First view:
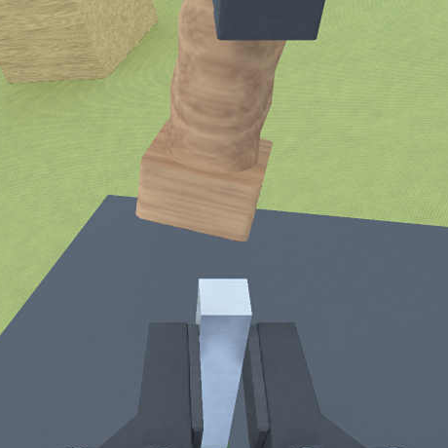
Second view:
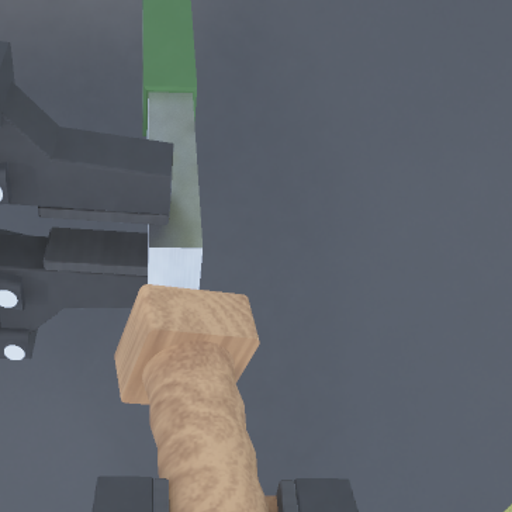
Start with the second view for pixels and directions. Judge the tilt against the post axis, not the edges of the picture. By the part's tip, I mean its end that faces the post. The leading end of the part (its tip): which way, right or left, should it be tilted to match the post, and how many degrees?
Right, 7.3°
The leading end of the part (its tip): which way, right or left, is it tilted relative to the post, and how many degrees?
Left, 7.3°
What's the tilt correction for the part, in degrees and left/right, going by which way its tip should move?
7.3° right
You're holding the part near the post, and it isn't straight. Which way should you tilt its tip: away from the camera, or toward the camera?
away
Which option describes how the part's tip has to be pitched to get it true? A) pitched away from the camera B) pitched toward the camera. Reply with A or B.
A
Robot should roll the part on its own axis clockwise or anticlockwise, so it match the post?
anticlockwise
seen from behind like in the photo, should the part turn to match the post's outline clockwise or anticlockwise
anticlockwise
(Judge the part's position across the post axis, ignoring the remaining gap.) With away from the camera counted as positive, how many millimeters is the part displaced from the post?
-6.1 mm
